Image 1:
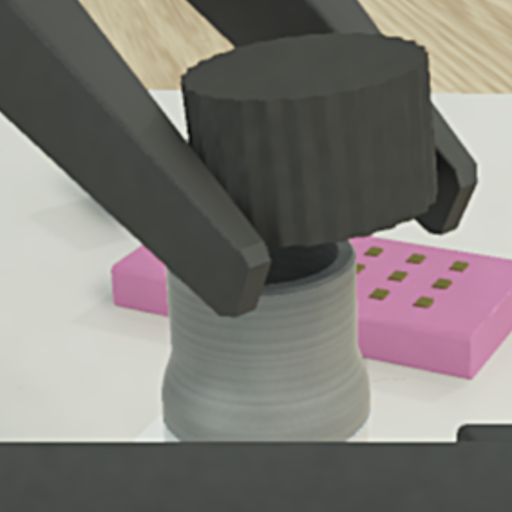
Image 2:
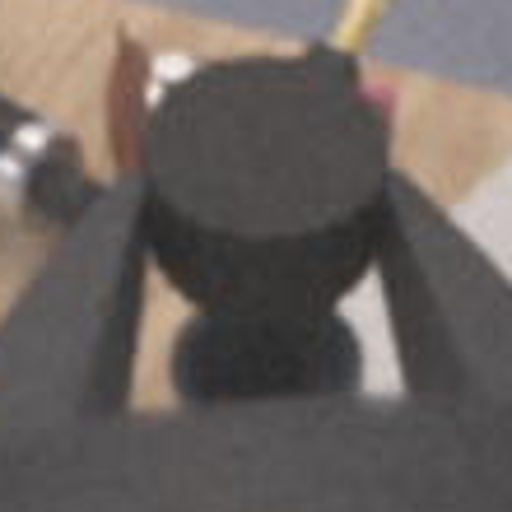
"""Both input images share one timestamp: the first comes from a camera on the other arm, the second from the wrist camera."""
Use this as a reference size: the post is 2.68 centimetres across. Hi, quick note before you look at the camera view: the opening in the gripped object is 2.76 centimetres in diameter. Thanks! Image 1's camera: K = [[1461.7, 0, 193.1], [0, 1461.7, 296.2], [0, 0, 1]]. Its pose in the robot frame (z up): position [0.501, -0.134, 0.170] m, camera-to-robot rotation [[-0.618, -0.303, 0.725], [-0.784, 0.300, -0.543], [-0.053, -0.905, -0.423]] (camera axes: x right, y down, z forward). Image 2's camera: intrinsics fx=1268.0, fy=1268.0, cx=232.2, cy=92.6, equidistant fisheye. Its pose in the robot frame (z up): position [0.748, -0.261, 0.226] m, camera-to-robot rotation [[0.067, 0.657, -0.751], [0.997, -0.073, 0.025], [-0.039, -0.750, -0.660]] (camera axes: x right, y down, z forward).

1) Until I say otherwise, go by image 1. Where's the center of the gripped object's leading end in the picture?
(316, 201)
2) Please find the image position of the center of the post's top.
(260, 252)
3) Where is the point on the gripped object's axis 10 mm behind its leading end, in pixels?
(309, 127)
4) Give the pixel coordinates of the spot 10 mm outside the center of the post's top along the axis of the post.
(257, 185)
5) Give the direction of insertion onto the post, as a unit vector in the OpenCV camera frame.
[0.05, 0.90, 0.42]
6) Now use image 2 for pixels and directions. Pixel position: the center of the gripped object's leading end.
(263, 231)
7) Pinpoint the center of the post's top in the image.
(266, 359)
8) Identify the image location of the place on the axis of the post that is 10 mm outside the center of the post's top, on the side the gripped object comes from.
(264, 313)
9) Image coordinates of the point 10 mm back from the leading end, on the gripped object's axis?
(264, 183)
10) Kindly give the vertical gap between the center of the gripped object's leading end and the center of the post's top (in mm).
11.4
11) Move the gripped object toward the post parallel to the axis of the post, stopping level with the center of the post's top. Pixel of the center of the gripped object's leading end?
(264, 286)
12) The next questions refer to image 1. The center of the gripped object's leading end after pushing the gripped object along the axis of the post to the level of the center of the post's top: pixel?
(318, 281)
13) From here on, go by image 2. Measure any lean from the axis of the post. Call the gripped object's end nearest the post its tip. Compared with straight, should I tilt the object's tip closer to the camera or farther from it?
Closer to the camera.
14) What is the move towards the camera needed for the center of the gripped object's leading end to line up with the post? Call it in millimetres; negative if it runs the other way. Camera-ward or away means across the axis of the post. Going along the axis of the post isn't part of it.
+12.9
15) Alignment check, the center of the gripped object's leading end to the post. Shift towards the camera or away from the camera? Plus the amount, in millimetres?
12.9 mm towards
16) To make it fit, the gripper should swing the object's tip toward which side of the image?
Right
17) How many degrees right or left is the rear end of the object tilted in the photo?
2° right.
